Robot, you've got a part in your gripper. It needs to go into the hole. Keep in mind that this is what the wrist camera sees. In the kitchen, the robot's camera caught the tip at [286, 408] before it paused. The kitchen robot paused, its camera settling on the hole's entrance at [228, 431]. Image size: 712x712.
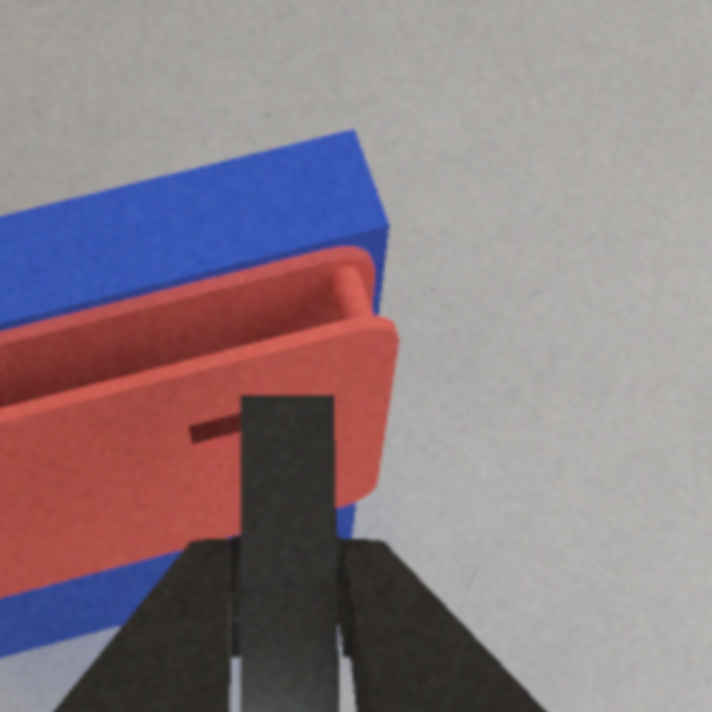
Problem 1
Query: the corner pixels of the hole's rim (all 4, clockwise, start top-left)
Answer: [188, 426], [264, 406], [266, 437], [193, 456]
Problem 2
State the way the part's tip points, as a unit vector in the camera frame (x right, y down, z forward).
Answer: [0.00, -0.96, 0.27]
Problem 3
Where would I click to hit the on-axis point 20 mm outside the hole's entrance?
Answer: [260, 541]
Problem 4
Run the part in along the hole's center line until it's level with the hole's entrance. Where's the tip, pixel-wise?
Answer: [252, 299]
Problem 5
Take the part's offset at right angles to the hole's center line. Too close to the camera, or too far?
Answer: Too close.
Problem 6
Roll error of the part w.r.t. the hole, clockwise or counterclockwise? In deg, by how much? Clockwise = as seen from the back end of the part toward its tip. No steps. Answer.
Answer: Clockwise, 0.9°
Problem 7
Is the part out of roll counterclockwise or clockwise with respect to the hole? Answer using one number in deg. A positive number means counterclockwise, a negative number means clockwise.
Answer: -0.9
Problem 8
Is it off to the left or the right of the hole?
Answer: right
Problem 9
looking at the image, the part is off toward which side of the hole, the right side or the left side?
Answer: the right side
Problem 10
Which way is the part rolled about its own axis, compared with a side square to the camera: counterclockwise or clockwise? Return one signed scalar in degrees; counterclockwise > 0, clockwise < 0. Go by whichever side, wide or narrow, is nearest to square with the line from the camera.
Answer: -1.7
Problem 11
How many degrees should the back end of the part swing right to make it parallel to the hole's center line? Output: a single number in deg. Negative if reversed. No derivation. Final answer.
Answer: 15.9
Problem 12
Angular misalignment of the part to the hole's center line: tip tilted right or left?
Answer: Right
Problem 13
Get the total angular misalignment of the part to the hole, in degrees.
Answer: 16.9°
